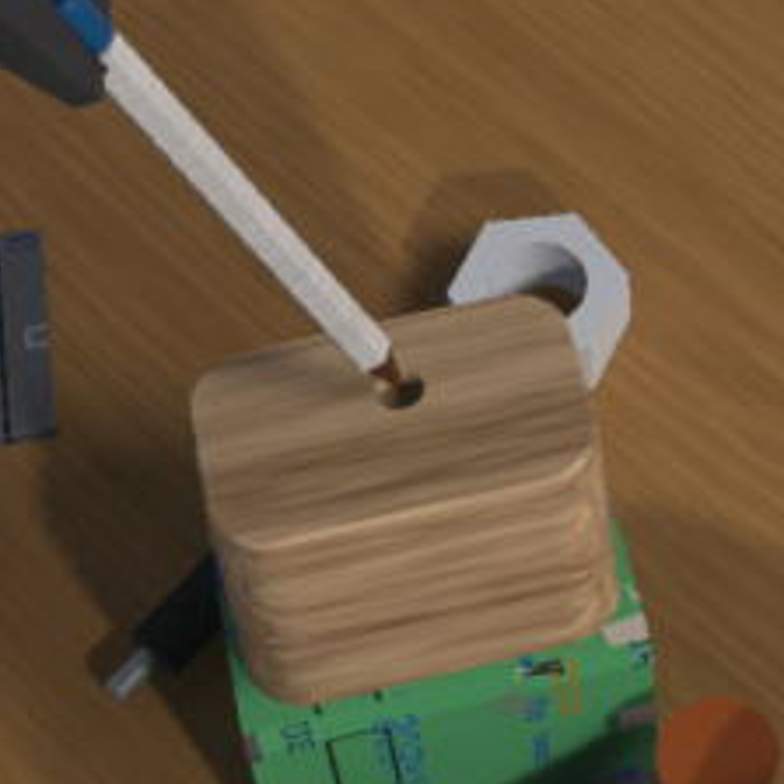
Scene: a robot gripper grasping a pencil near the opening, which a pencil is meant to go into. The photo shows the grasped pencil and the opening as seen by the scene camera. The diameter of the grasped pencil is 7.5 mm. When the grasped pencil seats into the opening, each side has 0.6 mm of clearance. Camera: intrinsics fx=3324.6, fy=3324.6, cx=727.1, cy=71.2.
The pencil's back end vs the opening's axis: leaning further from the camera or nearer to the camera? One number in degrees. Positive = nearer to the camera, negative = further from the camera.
7.1
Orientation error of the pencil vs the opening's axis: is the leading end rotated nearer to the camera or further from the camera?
Further
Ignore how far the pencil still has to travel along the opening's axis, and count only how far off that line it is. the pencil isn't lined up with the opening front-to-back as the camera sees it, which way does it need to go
back, away from the camera
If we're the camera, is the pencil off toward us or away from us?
toward us
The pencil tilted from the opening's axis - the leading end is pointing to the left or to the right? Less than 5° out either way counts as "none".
Right
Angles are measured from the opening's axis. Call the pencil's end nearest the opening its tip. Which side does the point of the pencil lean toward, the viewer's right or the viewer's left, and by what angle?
The viewer's right, 18.7°
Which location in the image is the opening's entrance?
(399, 389)
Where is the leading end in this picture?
(406, 391)
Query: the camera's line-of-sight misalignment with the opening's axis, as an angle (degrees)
41.9°
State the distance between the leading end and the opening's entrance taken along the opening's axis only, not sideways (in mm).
2 mm
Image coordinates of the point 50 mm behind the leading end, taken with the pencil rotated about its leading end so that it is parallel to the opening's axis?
(366, 185)
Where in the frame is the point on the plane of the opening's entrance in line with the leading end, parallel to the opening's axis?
(407, 398)
